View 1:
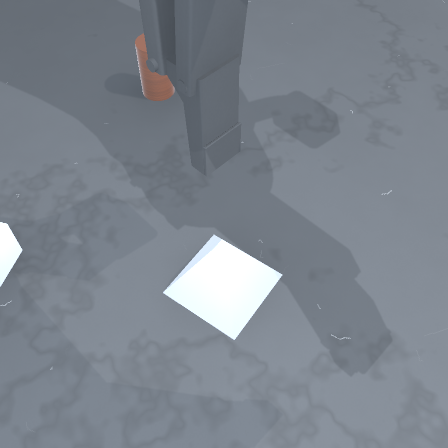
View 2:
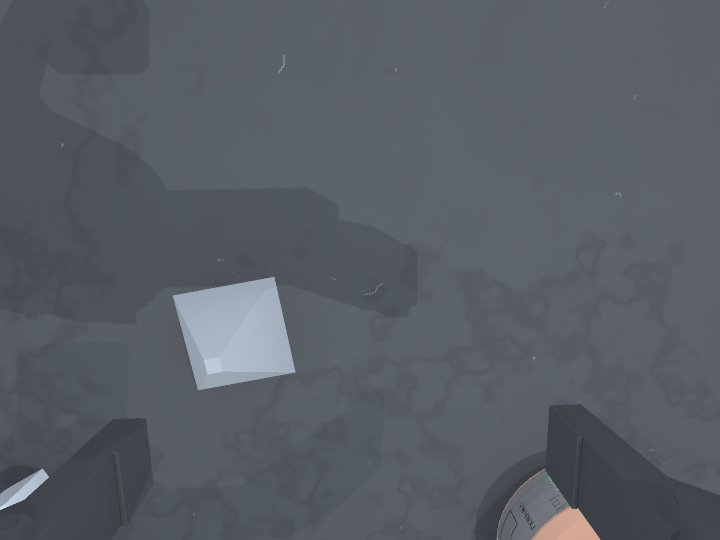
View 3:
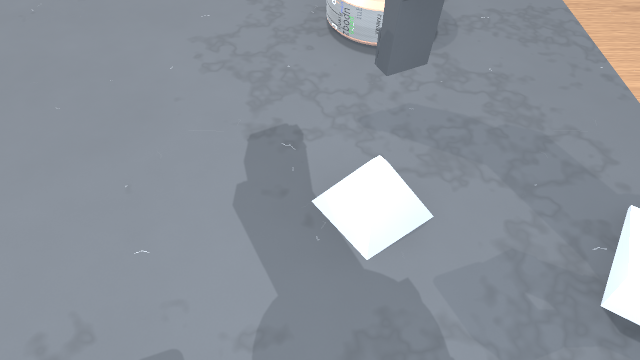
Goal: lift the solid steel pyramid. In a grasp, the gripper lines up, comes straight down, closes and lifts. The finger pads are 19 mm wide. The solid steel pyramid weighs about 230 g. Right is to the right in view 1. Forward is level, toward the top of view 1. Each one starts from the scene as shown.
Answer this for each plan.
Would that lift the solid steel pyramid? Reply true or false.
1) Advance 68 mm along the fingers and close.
false
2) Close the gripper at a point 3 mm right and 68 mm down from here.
false
